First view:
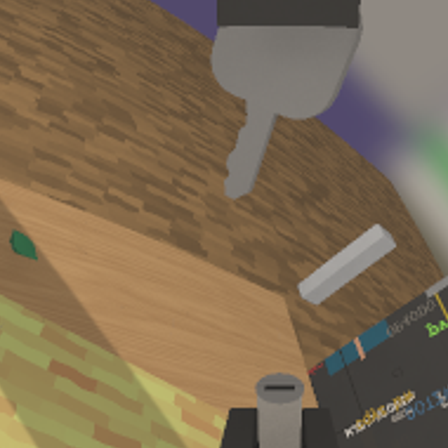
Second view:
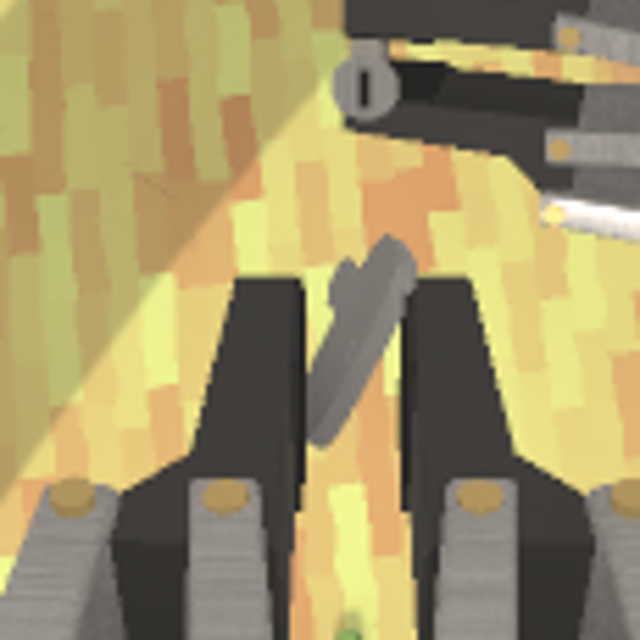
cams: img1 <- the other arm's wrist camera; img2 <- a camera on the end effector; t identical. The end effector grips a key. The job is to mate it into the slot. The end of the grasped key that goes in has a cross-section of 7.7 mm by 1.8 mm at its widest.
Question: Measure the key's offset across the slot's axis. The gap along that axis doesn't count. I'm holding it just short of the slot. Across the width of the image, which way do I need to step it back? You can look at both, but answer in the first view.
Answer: To the right.
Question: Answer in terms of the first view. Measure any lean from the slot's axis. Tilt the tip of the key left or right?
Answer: Right
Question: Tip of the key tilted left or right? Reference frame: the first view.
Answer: Left
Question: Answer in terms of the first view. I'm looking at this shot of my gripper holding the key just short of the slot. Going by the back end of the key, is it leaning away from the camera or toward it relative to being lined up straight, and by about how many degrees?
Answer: Toward the camera, 9°
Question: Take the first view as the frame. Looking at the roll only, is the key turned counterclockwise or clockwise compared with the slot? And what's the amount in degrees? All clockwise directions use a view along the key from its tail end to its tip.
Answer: Unclear from this view: somewhere between 49 degrees clockwise and 16 degrees clockwise. I'd look again from closer, or from another side.
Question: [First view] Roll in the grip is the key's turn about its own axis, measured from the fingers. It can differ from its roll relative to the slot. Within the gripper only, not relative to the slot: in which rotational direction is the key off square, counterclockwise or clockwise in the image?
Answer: Clockwise
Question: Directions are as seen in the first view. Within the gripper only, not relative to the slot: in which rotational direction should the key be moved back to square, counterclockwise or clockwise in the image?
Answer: Counterclockwise
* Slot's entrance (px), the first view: (279, 387)
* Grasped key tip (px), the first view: (232, 196)
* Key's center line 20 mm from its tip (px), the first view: (257, 115)
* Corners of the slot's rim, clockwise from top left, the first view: (264, 385), (294, 385), (295, 390), (264, 390)
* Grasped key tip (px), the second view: (338, 275)
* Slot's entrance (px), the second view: (364, 88)
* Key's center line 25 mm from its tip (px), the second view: (348, 316)
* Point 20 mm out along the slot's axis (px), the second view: (357, 129)
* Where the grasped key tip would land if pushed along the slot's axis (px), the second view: (360, 137)
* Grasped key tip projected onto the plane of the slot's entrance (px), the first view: (241, 386)
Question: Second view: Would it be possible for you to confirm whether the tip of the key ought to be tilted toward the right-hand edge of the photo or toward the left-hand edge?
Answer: It ought to be tilted toward the right-hand edge.
